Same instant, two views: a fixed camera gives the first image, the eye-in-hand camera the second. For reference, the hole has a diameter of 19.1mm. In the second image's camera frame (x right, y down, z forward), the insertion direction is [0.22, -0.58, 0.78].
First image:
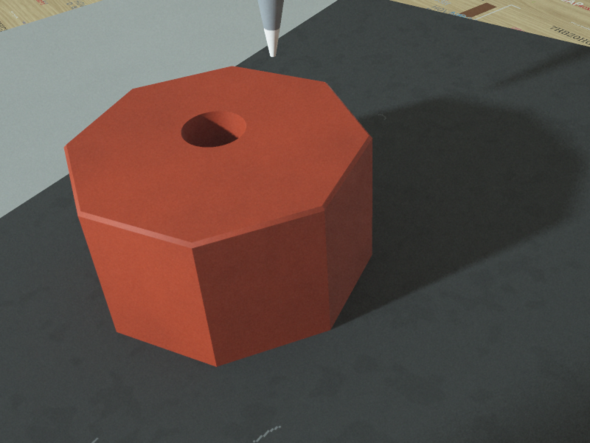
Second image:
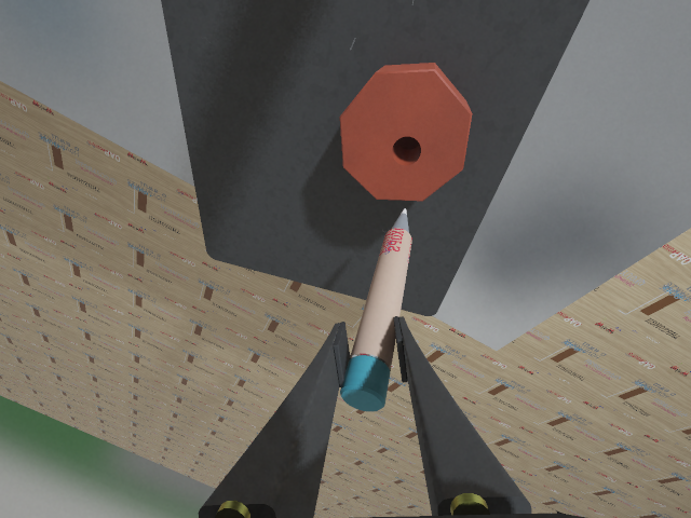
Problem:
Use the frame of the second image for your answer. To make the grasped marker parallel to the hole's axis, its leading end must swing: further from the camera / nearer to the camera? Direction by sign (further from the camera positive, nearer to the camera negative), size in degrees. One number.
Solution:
2

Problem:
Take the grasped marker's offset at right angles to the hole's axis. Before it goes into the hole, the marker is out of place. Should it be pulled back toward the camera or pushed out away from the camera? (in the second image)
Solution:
Pulled back

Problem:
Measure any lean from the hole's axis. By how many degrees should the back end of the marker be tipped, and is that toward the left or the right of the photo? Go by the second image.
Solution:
2°, toward the right.
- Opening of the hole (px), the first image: (213, 128)
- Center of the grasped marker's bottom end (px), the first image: (273, 55)
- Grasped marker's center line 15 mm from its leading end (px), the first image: (271, 11)
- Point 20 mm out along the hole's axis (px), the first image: (203, 66)
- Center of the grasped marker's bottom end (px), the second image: (404, 209)
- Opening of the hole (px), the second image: (406, 151)
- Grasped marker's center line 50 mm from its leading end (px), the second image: (395, 249)
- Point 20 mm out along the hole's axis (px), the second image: (404, 161)
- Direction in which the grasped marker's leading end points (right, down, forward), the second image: [0.26, -0.61, 0.75]
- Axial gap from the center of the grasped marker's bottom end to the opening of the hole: 2.3 mm
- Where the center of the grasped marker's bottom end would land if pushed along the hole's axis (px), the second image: (405, 208)
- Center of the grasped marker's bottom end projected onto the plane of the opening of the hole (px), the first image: (273, 62)
